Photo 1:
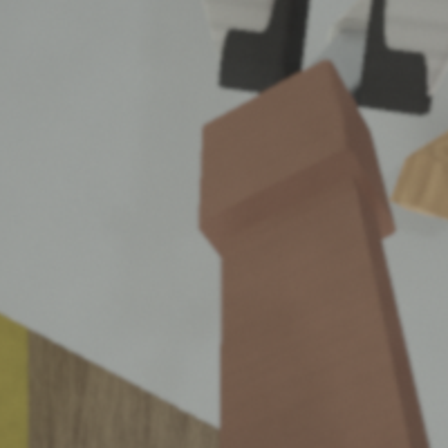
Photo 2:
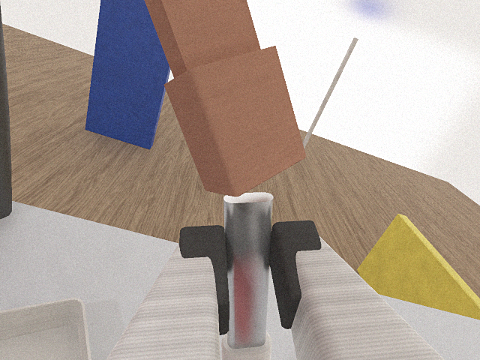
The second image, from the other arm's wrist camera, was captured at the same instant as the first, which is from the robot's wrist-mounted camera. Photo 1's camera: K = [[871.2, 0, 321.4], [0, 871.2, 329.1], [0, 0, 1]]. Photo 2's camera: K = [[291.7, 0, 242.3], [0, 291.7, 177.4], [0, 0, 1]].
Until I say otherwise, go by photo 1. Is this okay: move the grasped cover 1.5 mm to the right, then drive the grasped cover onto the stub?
Not yet. Tilt the grasped cover's tail end 17° to the left and 10° toward the top of the picture, pivoting on its leading end. Turn it 31° clockwise, as seen from its tail end. Then make that move, and guide it straight on.

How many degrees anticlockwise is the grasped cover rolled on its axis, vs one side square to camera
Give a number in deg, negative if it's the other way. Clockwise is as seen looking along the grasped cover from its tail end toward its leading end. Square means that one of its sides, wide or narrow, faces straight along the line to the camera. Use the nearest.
24
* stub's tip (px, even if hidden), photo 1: (307, 119)
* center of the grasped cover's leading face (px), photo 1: (287, 130)
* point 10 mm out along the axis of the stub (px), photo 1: (290, 142)
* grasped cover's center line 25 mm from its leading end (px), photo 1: (298, 234)
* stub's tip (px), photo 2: (248, 197)
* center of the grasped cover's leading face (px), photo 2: (255, 174)
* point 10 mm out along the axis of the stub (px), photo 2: (249, 156)
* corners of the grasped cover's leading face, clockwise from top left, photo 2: (204, 191), (269, 157), (308, 156), (236, 198)
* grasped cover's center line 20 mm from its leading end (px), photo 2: (225, 84)
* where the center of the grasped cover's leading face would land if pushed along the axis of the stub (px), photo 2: (255, 197)
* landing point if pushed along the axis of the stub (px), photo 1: (297, 118)

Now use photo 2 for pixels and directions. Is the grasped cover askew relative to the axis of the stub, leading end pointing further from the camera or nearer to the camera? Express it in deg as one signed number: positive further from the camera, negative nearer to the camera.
-7
